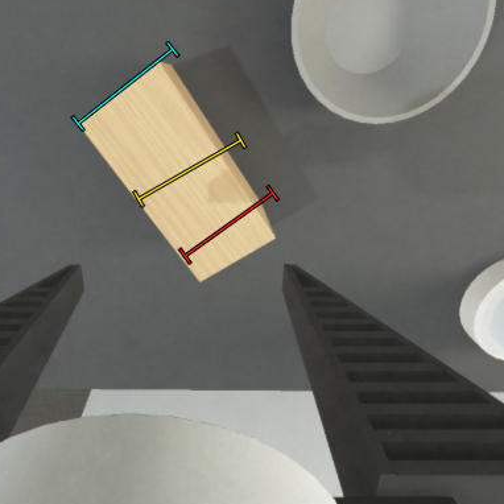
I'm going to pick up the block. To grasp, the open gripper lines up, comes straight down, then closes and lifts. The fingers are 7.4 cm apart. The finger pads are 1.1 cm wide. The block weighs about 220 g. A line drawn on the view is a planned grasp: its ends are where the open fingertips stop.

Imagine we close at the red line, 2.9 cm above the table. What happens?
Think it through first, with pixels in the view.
Open fingertips: (184, 256) and (272, 193)
Way in: clear.
The fingers overlap it by 3.2 cm from their tips.
Width at the pads: 5.3 cm
Once gripped, the pads press on it head-on.
Weight: about 220 g
Center of mass: (185, 170), 4.8 cm horizontally from the middle of where it's gripped
The pads can hold that.
Answer: It's held firmly, and lifts cleanly.
